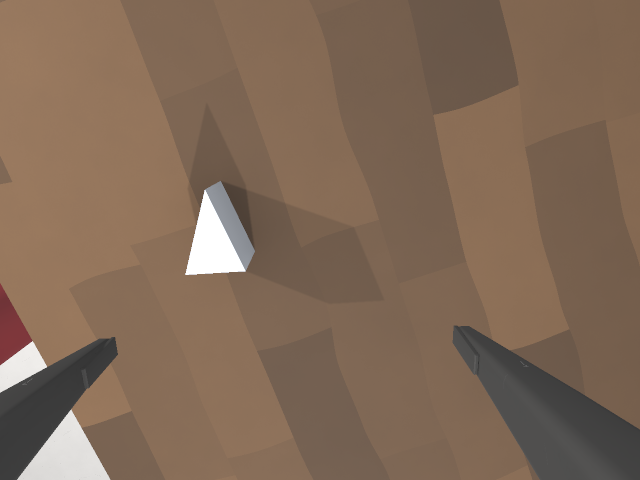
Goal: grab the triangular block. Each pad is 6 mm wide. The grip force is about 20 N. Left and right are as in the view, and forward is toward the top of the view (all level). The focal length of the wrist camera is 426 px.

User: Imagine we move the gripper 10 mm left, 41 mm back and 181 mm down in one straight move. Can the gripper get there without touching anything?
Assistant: No

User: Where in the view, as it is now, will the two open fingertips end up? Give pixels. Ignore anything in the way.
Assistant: (219, 276) and (356, 271)

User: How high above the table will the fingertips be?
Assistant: -28 mm
